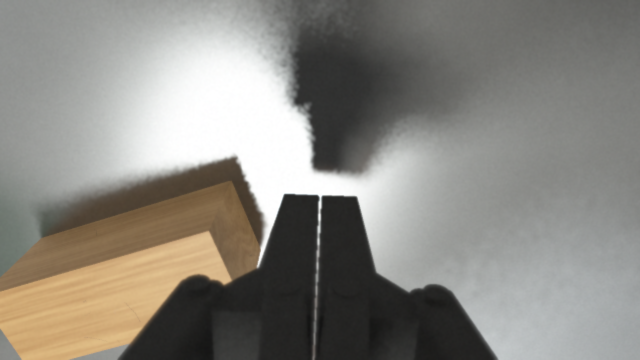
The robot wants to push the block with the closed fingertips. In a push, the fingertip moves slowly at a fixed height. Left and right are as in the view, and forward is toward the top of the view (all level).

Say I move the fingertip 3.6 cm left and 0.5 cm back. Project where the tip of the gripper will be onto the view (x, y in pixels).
(180, 242)

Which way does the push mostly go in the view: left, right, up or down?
left

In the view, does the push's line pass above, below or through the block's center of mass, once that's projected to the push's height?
Above it

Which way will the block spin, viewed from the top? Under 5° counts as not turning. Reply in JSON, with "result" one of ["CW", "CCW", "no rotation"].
{"result": "CCW"}

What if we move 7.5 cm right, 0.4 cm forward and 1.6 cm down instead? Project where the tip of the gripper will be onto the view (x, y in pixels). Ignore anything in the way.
(590, 188)
